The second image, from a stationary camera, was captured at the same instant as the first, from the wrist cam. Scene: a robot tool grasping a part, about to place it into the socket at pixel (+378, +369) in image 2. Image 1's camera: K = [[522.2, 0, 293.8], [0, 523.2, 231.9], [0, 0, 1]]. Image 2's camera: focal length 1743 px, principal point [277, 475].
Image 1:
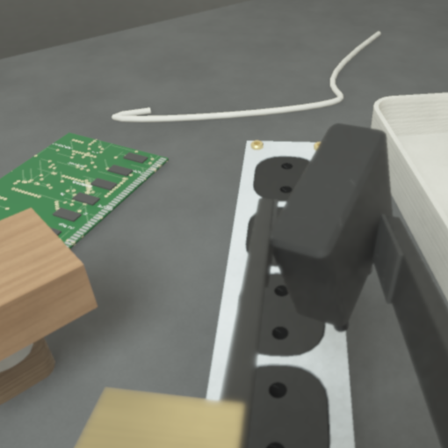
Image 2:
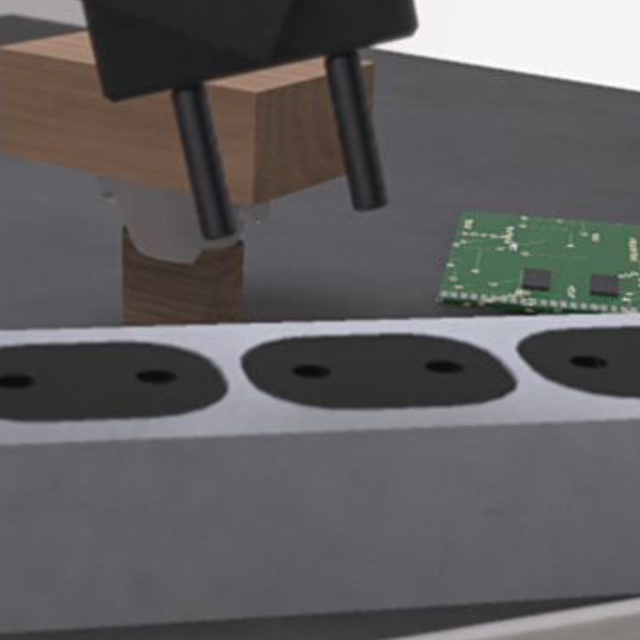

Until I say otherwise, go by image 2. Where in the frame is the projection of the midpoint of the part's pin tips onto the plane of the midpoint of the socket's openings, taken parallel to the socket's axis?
[285, 431]
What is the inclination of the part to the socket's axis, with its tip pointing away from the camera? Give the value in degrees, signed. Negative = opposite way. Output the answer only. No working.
-9.1
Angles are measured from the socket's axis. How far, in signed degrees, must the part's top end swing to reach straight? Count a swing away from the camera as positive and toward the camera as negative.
-9.1°
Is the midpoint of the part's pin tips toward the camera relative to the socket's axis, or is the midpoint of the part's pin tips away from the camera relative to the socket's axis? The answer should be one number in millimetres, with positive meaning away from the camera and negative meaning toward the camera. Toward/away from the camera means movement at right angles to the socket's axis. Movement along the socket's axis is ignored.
-25
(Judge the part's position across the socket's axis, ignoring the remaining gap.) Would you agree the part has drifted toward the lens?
Yes
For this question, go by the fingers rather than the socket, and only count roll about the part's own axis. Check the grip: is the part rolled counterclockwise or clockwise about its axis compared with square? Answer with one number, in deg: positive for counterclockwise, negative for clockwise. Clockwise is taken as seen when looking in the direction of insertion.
-20.8
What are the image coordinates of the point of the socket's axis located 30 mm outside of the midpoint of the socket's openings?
[392, 154]
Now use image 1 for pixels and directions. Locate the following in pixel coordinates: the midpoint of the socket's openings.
[281, 311]
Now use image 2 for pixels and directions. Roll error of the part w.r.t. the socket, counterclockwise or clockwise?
Clockwise
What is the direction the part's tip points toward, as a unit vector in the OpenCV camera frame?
[0.21, 0.95, 0.23]
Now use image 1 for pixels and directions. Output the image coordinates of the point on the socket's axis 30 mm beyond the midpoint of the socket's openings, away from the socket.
[281, 245]
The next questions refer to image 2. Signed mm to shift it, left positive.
-12 mm
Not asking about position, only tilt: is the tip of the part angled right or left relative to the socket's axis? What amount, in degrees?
Right, 14.8 degrees
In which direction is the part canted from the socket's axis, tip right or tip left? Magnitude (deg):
Right, 14.8 degrees
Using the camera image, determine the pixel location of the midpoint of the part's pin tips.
[294, 223]
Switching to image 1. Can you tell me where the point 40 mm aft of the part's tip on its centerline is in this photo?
[334, 208]
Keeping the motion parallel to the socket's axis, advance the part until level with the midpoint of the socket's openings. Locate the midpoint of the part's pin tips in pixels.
[346, 354]
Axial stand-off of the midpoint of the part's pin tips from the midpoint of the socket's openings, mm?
27 mm
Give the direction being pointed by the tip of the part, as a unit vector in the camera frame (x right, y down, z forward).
[0.20, 0.60, 0.78]
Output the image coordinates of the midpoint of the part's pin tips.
[353, 297]
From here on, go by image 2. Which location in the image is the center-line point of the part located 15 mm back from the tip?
[268, 97]
